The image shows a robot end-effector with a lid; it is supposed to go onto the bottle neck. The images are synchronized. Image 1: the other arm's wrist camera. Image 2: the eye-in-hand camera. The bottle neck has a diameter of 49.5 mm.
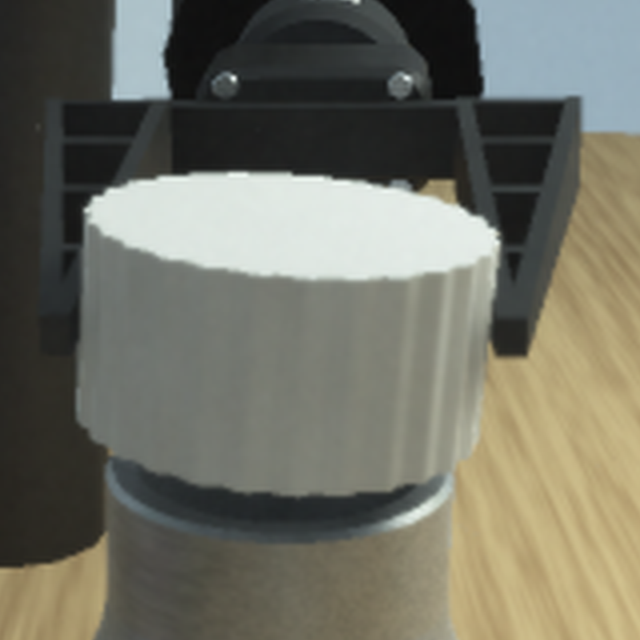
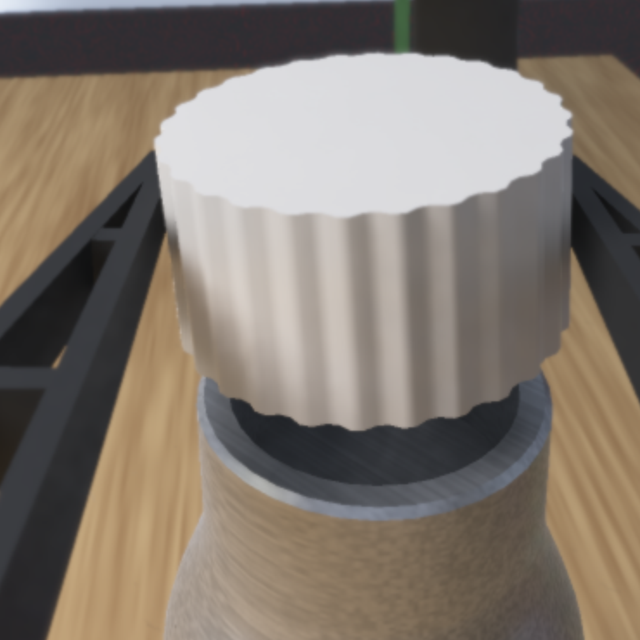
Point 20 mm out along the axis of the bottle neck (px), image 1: [281, 329]
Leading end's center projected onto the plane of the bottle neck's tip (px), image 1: [276, 479]
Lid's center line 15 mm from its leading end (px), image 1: [285, 312]
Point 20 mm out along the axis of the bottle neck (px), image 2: [373, 254]
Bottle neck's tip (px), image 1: [279, 463]
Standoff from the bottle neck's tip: 9 mm
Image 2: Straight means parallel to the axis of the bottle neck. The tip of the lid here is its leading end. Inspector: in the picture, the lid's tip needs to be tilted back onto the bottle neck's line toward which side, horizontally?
Left
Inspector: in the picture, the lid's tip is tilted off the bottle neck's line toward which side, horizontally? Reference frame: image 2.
Right
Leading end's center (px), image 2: [372, 298]
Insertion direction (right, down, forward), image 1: [-0.01, 0.96, 0.26]
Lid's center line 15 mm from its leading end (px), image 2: [366, 204]
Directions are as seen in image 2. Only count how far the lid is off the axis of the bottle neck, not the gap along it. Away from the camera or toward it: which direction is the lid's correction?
Toward the camera.
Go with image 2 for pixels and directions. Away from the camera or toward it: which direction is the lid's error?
Away from the camera.
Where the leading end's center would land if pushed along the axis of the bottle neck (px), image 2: [372, 354]
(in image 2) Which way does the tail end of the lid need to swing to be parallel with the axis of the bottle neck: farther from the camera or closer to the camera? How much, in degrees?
0 degrees
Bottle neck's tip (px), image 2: [373, 380]
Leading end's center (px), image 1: [277, 415]
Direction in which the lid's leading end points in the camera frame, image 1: [-0.07, 0.96, 0.26]
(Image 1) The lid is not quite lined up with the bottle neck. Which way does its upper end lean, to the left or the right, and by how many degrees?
To the right, 3°
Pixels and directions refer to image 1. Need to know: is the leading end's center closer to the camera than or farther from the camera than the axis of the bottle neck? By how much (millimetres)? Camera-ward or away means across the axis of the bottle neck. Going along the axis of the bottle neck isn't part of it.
6 mm closer
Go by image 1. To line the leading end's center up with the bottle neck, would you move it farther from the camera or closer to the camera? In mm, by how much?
6 mm farther
